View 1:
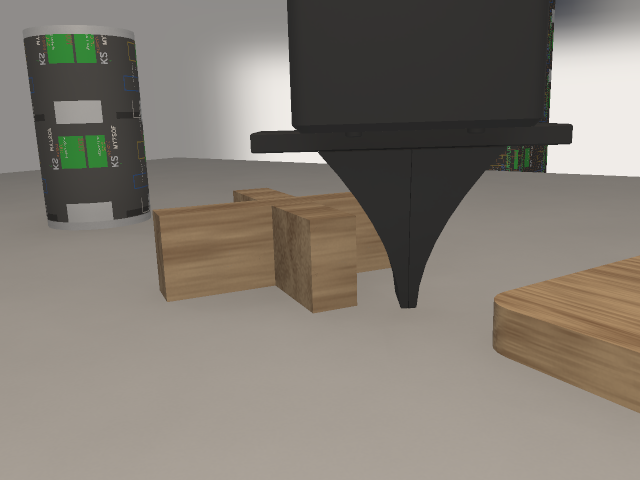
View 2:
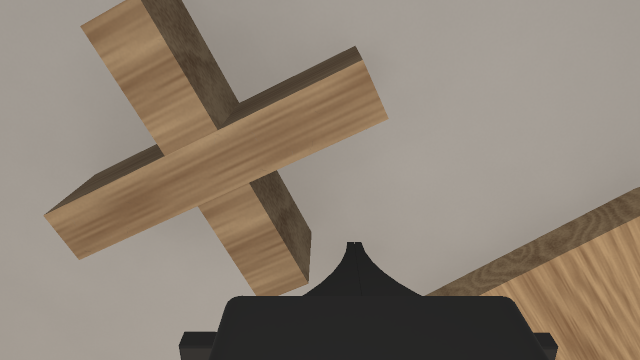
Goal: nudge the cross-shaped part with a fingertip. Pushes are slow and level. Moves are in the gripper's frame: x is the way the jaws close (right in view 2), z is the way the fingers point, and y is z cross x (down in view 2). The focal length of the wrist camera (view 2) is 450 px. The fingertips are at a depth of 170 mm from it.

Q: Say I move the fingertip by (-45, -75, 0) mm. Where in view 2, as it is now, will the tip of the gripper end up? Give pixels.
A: (214, 57)

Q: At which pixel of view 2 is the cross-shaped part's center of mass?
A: (220, 150)

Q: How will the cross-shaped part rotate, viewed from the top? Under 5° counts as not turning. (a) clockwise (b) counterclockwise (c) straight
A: b
